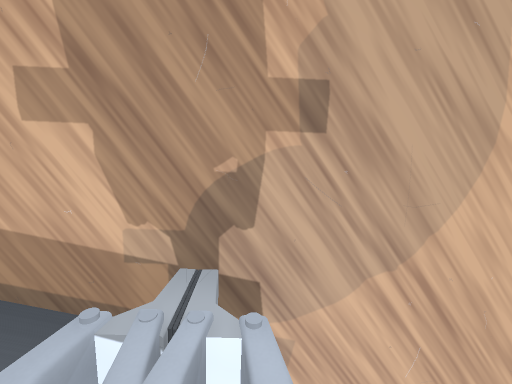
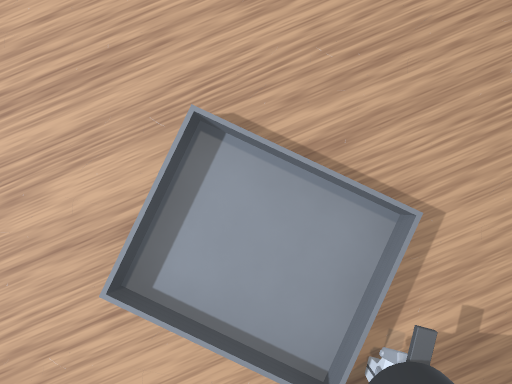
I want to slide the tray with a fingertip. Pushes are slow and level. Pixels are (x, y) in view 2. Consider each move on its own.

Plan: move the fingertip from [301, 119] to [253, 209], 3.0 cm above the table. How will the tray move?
It slides, and turns counterclockwise by about 10° (seen from above).

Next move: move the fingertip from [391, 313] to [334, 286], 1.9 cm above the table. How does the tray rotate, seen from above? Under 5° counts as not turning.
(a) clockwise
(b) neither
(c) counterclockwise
b

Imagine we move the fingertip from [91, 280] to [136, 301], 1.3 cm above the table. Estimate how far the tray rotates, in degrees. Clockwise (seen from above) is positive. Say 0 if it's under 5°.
-9

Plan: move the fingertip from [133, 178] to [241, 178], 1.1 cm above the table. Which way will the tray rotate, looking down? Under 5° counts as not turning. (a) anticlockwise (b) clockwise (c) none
b

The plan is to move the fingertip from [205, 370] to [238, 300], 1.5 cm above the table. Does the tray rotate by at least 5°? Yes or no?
No

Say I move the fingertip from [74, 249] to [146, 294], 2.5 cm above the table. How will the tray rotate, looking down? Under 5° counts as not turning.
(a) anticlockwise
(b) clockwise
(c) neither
a
